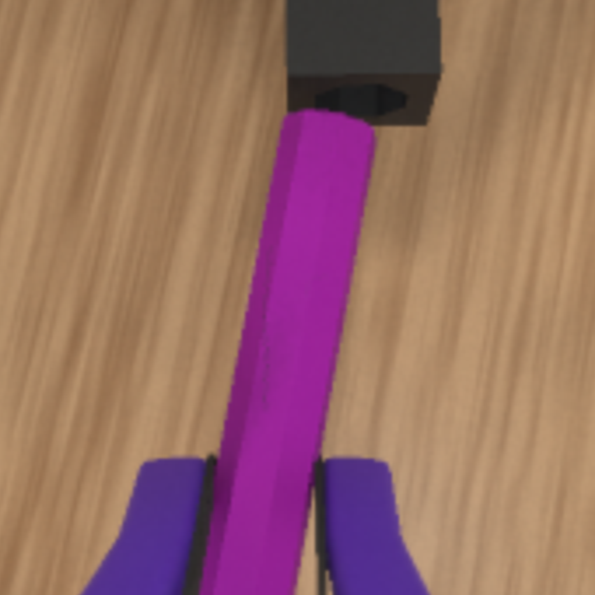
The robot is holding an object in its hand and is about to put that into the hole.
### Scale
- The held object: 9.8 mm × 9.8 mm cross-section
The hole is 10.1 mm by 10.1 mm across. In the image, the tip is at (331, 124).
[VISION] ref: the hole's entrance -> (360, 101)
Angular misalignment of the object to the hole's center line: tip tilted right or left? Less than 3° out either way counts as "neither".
Right
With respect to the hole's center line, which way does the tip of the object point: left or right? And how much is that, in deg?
Right, 11°
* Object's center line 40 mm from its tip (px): (263, 490)
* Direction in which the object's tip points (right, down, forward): [0.18, -0.97, 0.15]
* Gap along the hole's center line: 3.5 mm
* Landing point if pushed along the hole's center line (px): (330, 94)
